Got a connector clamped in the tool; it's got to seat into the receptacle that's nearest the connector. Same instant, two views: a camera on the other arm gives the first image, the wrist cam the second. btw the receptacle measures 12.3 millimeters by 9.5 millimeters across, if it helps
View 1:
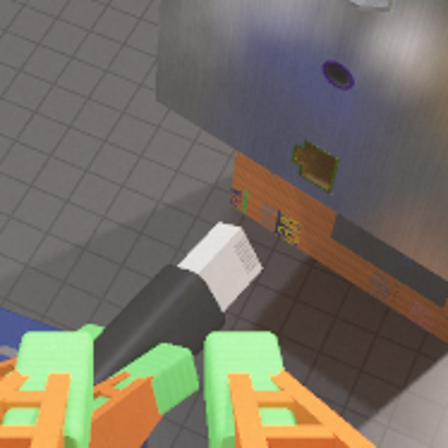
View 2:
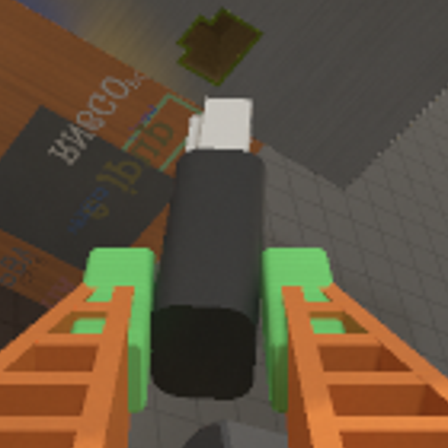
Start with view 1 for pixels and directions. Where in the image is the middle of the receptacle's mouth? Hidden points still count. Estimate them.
(318, 167)
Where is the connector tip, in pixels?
(241, 244)
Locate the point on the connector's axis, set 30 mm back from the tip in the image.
(149, 344)
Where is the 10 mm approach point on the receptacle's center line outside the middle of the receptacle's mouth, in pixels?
(292, 197)
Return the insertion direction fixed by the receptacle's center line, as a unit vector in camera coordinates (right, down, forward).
[0.61, -0.65, 0.45]
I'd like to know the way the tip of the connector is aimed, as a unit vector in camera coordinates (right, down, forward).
[0.64, -0.63, 0.43]
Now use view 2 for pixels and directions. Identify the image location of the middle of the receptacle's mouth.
(219, 48)
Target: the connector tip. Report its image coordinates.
(228, 129)
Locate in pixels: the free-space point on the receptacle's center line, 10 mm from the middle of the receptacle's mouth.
(217, 80)
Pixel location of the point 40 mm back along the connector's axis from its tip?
(206, 317)
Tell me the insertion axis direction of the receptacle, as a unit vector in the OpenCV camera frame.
[0.05, -0.57, 0.82]
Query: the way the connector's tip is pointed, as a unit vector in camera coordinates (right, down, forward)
[0.08, -0.55, 0.83]
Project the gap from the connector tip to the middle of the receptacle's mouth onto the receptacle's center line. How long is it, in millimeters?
29.3 mm
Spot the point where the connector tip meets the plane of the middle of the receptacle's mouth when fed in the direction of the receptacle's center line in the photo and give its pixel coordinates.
(234, 27)
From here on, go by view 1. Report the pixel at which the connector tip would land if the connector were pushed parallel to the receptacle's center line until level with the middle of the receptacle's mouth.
(319, 153)
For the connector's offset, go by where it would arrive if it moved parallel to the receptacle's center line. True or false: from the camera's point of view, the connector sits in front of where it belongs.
True
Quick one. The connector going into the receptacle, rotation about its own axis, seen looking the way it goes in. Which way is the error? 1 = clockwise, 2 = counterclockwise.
2
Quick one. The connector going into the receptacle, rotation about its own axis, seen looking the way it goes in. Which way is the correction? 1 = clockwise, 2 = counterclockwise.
1
